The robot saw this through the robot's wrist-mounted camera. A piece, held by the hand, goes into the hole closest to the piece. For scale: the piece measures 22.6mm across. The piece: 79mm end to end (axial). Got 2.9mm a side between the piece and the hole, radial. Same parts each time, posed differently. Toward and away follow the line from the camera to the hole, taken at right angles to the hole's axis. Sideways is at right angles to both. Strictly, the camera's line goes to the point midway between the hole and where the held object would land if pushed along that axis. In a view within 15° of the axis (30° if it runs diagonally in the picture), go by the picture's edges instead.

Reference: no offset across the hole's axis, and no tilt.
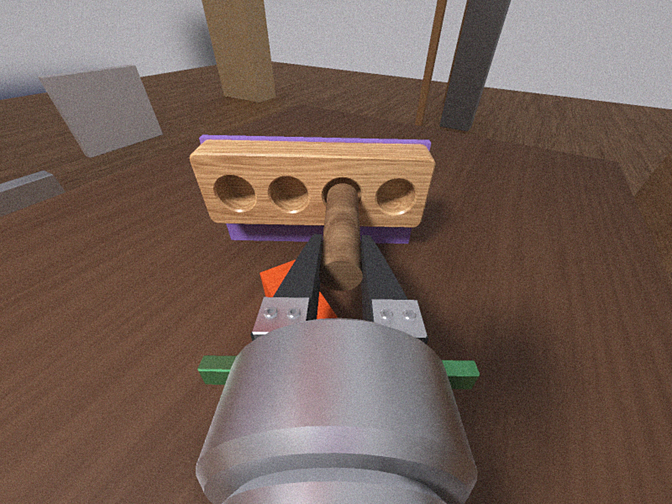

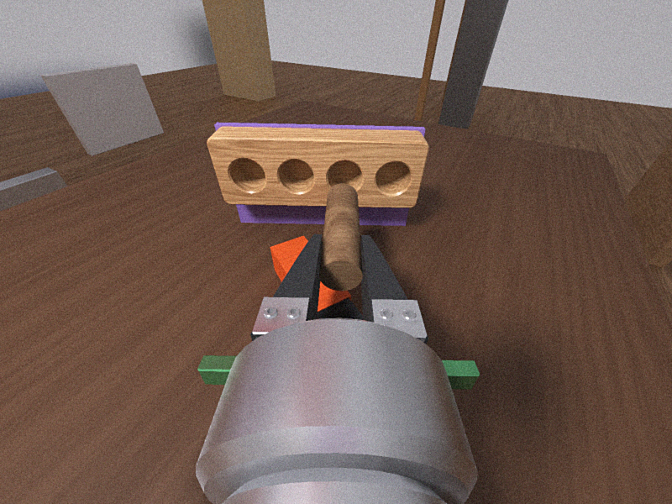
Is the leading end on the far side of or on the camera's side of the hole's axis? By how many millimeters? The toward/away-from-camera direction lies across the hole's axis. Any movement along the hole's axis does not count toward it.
Far side, 0.5 mm
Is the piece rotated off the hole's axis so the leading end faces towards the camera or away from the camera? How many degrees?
0°
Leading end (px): [342, 197]
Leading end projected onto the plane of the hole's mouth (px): [342, 178]
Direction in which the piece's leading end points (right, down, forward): [0.01, -0.66, 0.75]

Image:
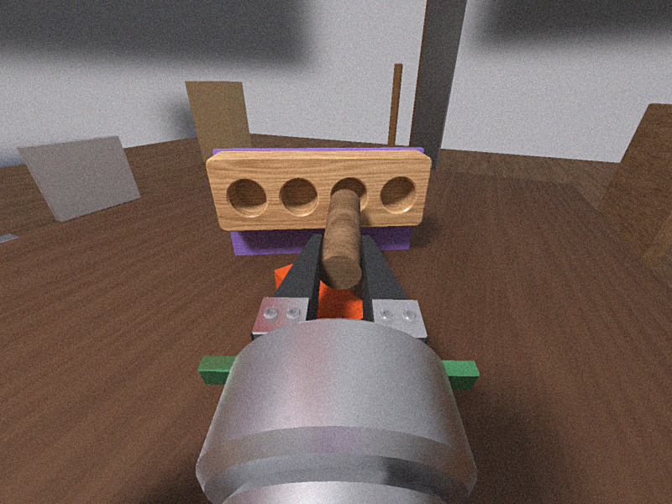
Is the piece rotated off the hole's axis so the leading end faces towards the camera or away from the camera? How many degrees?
Towards, 4°
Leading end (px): [345, 203]
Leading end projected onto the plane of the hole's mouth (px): [343, 197]
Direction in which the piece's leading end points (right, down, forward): [0.04, -0.59, 0.80]

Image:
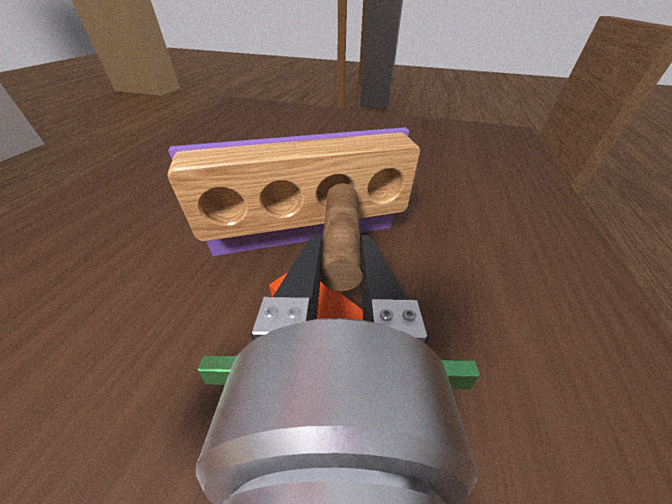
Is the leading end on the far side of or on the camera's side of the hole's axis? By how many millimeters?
Far side, 3.0 mm
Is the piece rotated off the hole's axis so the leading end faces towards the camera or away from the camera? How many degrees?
Away, 8°
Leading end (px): [342, 197]
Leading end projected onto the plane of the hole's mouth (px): [341, 194]
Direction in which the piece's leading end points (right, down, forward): [0.01, -0.66, 0.75]
